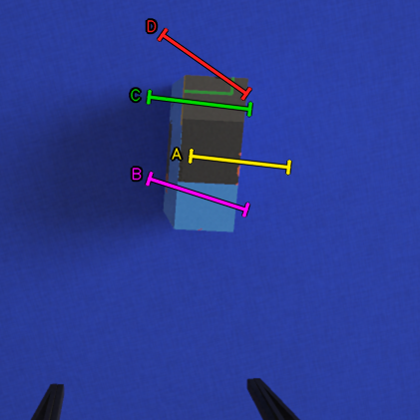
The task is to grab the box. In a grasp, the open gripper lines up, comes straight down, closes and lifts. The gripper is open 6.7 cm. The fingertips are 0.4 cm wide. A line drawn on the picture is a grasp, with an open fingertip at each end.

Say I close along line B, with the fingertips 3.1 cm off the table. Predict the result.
It's held firmly, and lifts cleanly.
